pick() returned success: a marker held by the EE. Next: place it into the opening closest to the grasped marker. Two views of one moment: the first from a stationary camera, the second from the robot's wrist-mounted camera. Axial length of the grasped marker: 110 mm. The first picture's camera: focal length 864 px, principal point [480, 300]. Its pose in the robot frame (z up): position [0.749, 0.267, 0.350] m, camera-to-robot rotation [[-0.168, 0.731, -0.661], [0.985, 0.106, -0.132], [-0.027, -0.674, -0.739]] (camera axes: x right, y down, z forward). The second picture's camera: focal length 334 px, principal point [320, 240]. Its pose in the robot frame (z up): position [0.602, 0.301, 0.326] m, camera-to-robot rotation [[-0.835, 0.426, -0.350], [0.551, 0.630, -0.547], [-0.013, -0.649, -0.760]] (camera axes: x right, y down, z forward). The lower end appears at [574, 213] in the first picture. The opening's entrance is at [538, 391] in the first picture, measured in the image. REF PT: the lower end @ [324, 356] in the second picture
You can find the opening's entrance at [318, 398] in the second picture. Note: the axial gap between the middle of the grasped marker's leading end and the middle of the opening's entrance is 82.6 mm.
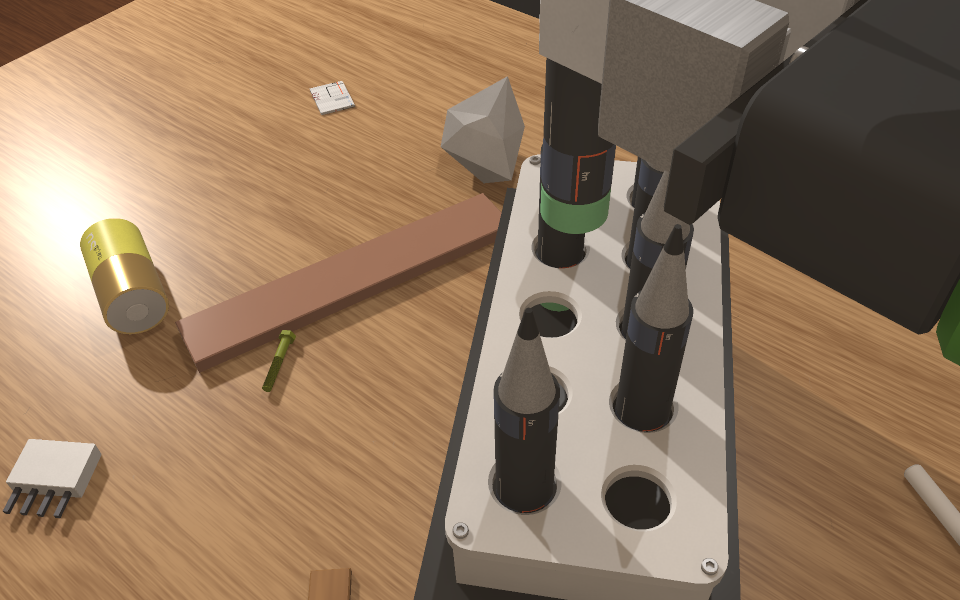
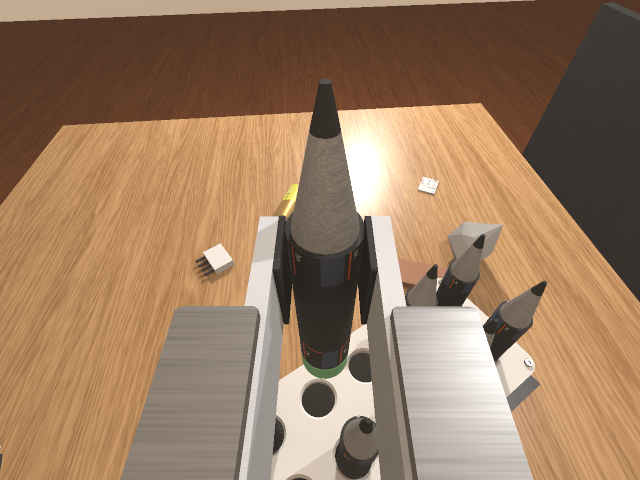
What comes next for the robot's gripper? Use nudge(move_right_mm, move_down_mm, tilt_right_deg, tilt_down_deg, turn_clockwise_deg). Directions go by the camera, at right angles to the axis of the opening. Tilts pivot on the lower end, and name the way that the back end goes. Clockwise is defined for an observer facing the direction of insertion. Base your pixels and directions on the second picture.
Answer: nudge(-4.0, -6.6, 0, 0, 0)
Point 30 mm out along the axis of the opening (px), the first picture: [540, 334]
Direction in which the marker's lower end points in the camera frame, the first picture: [0.02, 0.67, 0.74]
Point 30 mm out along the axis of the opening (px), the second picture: [317, 382]
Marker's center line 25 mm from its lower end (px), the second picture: [324, 328]
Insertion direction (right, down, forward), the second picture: [0.01, 0.65, 0.76]
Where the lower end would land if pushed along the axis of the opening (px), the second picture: [325, 410]
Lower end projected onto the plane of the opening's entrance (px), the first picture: [561, 394]

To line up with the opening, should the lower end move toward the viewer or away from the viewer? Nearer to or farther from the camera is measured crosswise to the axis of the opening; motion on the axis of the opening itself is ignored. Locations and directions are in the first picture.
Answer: Away

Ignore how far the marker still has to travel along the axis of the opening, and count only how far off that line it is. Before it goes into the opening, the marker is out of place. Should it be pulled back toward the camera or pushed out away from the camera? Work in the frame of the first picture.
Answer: Pushed out

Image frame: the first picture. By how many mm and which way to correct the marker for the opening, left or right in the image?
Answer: 7.7 mm left
